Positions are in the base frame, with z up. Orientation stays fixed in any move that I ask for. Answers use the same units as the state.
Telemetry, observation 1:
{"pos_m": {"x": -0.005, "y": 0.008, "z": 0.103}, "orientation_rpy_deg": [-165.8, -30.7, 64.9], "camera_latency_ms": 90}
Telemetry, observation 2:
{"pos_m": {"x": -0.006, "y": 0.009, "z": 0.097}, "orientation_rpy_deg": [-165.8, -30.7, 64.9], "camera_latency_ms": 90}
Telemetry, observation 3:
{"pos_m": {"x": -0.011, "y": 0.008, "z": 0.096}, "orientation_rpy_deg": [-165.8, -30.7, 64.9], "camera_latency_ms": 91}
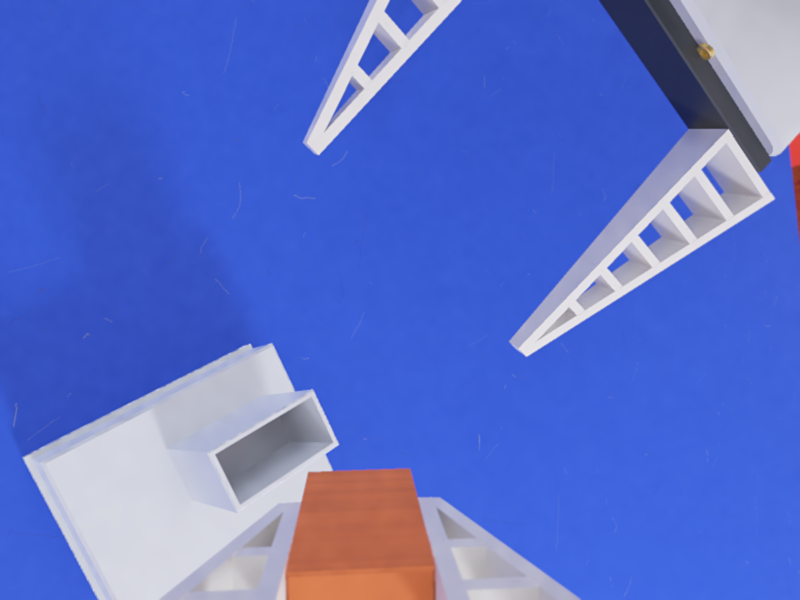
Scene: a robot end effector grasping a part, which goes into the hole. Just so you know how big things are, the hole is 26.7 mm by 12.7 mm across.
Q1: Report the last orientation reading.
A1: [-165.8, -30.7, 64.9]
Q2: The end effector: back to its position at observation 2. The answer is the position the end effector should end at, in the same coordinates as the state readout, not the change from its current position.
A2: {"x": -0.006, "y": 0.009, "z": 0.097}
